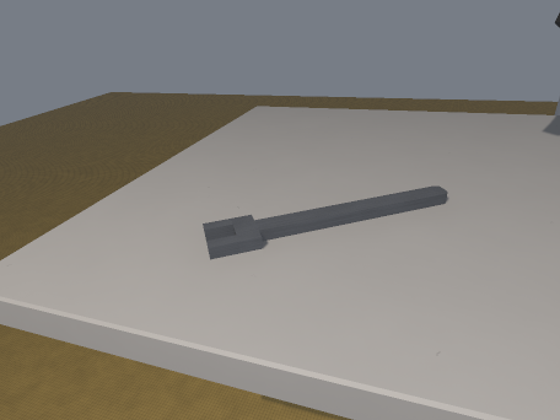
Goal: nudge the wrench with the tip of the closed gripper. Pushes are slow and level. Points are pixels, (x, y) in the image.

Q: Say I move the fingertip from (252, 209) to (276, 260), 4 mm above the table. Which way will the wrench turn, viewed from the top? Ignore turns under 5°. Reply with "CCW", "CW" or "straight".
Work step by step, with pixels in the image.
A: In the image, it goes mostly down.
The center of mass is at (322, 217).
The push's line passes left of the center of mass.
Pushing down, left of the center of mass, turns it counterclockwise.
Answer: CCW
